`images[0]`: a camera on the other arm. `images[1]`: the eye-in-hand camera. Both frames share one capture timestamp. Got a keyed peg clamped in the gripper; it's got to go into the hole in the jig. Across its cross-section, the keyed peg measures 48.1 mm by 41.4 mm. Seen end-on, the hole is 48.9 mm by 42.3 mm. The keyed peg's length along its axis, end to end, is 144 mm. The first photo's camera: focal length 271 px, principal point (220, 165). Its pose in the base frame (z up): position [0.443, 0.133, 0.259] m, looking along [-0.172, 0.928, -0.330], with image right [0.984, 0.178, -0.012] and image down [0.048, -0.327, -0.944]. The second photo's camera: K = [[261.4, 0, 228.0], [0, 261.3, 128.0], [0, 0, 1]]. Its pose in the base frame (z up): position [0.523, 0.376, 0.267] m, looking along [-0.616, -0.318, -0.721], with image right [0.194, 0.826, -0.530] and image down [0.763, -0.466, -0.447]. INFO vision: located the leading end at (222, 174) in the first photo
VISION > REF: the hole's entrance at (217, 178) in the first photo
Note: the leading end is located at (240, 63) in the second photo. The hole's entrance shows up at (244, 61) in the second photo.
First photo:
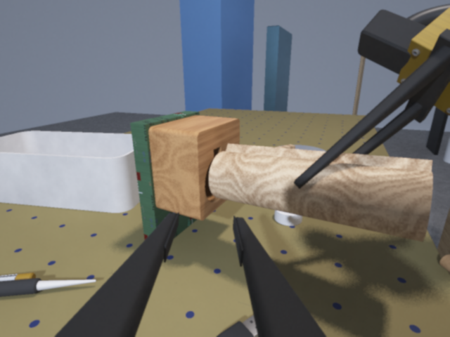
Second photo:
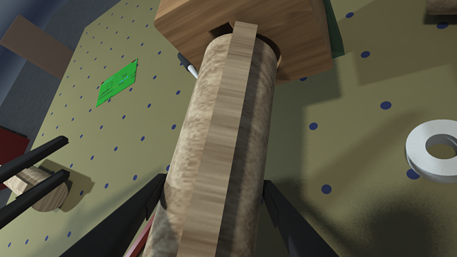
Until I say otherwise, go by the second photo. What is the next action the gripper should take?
Tilt the keyed peg's back end 5 degrees to the right, pivoting on its leading end. Roll it 36 degrees anticlockwise, as seen from its back end. Shift the keyed peg 2.5 mm to the right and 3.8 mm further from the camera. Then guide it straight in.
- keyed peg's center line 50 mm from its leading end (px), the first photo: (276, 183)
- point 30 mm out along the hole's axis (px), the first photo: (249, 184)
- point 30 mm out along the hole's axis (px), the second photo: (241, 103)
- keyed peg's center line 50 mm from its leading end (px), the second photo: (224, 139)
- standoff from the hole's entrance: 4.8 mm
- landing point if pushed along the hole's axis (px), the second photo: (240, 56)
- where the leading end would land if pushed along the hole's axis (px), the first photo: (217, 173)

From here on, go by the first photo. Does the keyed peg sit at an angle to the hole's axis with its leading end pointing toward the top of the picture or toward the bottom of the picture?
down

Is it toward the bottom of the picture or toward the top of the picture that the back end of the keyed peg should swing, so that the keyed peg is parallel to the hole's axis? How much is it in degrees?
down, 2 degrees
